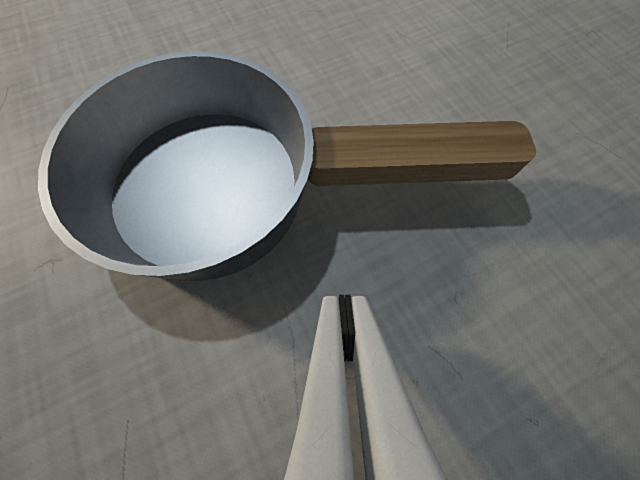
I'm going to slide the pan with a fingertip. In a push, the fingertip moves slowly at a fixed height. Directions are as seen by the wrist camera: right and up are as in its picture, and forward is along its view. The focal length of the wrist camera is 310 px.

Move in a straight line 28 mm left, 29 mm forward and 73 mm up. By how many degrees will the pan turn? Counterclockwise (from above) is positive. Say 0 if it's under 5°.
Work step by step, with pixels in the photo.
The push goes from [343, 308] to [282, 145].
In the photo, it goes mostly up.
The center of mass is at [218, 174]. Projected to the push's height, it's at [215, 169].
The push's line passes right of the center of mass.
Pushing up, right of the center of mass, turns it counterclockwise.
Answer: 27

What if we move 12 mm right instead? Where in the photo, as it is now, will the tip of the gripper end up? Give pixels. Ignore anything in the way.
[374, 308]

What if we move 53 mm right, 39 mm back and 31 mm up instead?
[552, 225]
